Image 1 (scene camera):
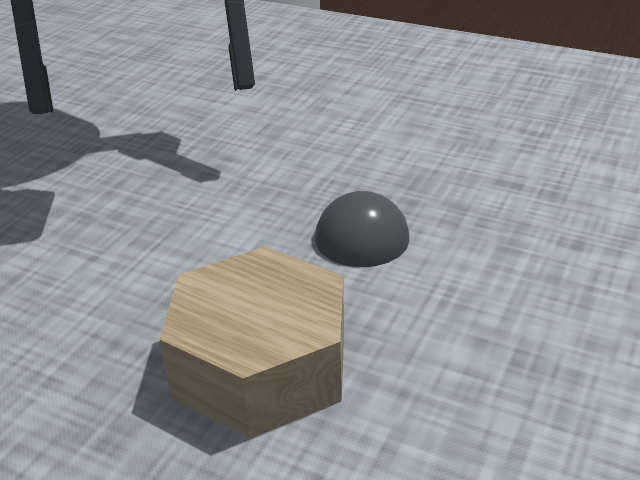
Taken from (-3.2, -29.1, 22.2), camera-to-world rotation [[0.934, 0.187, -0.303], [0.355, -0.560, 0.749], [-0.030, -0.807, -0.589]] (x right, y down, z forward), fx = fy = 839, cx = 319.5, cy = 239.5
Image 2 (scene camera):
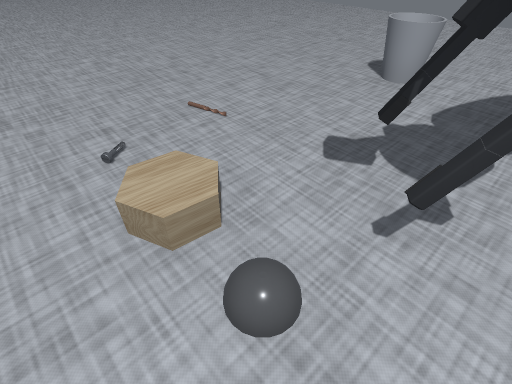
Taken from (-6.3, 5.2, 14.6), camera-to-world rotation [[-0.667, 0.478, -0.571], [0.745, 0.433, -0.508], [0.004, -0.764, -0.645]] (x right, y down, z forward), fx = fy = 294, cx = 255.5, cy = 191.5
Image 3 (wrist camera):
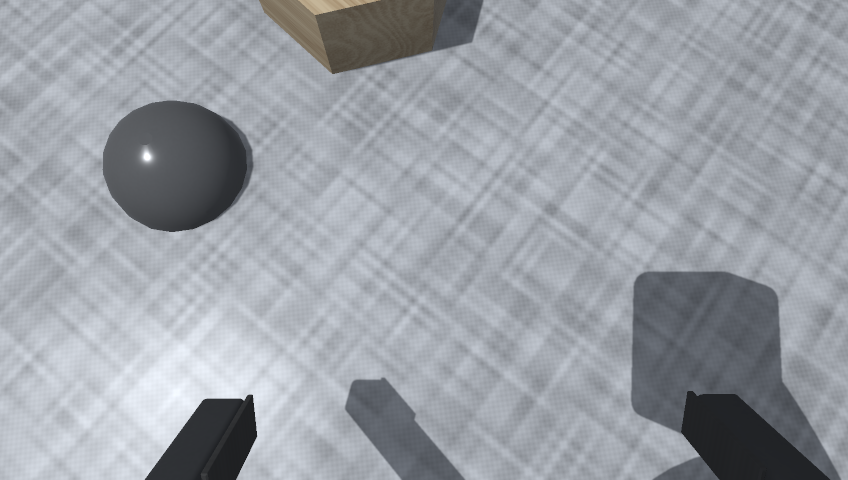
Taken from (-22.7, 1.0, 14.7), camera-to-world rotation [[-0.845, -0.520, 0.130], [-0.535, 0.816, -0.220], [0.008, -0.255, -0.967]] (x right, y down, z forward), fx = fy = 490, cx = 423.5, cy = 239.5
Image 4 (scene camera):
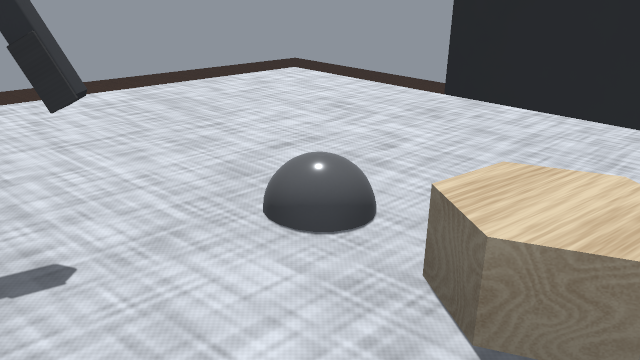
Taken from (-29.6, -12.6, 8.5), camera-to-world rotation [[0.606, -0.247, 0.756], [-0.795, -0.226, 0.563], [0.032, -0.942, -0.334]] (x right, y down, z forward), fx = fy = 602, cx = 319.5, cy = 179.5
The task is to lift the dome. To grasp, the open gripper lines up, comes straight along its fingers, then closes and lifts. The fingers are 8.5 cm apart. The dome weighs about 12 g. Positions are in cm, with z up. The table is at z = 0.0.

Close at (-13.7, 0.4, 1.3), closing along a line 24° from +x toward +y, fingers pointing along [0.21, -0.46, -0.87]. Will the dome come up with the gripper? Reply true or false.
false
